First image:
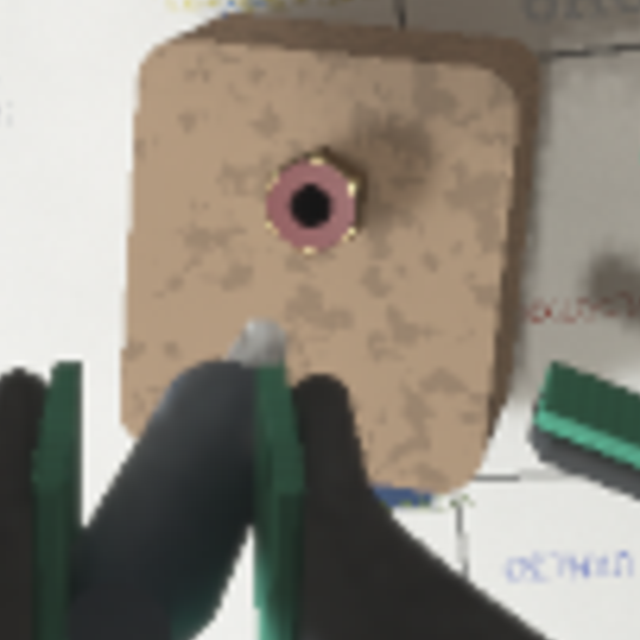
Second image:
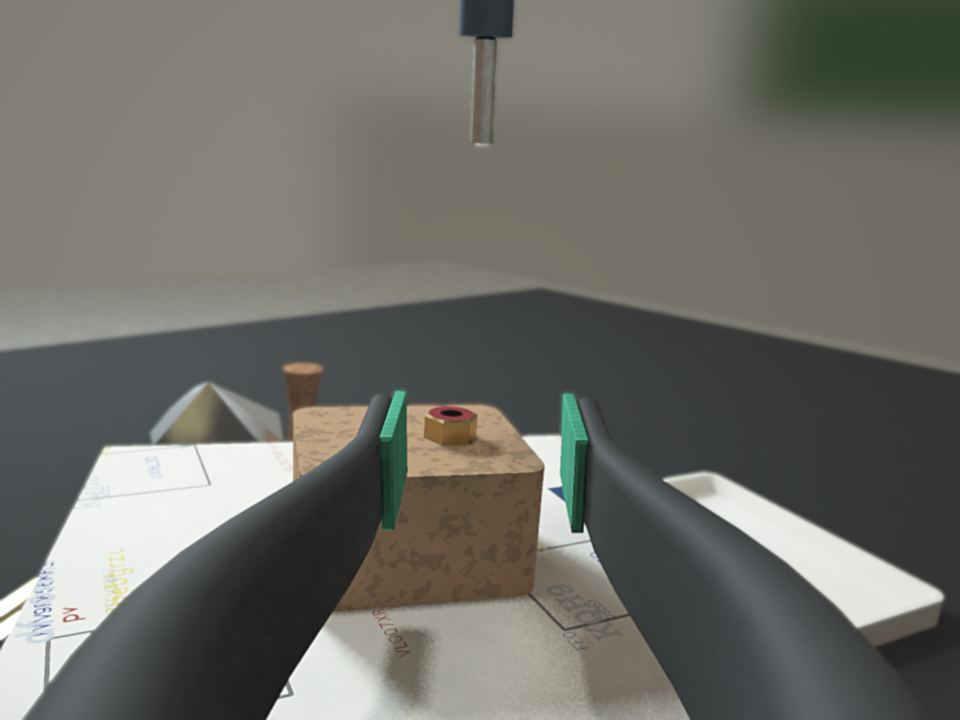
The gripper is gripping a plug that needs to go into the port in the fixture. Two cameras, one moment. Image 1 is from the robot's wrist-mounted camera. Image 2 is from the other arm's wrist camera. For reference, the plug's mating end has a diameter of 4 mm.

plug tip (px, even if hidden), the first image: [265, 341]
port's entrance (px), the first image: [311, 206]
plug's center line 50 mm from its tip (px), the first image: [122, 625]
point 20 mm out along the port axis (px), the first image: [267, 248]
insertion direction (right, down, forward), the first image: [0.27, -0.23, 0.94]
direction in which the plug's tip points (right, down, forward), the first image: [0.20, -0.28, 0.94]
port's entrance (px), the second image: [451, 413]
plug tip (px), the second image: [481, 146]
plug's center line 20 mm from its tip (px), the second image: [486, 23]
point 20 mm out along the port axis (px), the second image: [457, 315]
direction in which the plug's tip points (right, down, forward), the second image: [-0.04, 0.95, 0.32]
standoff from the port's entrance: 52.1 mm
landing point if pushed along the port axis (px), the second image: [462, 424]
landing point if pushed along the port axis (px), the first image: [379, 207]
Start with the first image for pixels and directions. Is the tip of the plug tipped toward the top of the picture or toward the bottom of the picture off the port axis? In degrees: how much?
up, 3 deg
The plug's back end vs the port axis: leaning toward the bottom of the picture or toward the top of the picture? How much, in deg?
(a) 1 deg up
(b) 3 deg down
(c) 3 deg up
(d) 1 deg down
b
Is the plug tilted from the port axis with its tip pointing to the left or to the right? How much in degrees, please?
left, 4 deg
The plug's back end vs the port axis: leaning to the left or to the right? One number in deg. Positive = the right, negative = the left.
4
